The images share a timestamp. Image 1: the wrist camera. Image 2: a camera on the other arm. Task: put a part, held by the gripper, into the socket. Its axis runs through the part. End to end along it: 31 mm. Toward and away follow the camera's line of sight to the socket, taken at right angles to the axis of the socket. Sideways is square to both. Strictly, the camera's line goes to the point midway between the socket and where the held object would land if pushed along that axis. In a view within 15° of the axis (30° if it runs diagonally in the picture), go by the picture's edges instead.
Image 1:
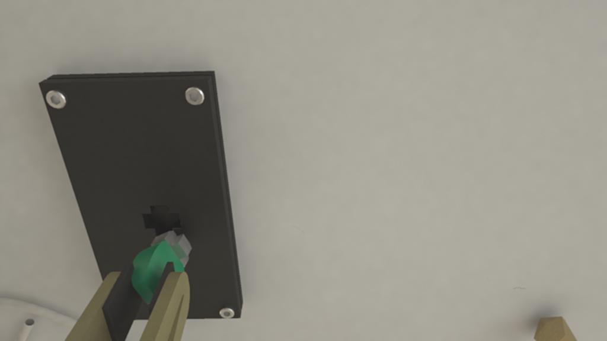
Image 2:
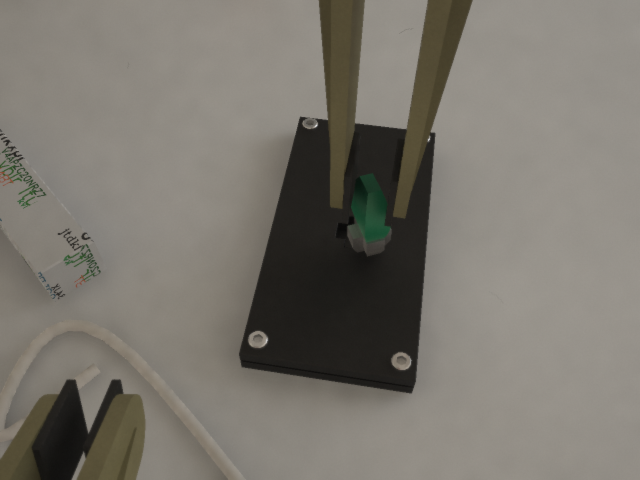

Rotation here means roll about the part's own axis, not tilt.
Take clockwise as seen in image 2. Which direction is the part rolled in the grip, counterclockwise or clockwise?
Counterclockwise

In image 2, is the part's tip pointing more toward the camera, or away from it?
Away

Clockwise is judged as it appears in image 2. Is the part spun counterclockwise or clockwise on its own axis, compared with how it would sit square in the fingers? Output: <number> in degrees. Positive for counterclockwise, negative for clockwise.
27

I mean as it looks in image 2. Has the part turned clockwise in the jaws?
No

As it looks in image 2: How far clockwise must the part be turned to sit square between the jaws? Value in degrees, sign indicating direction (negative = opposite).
27
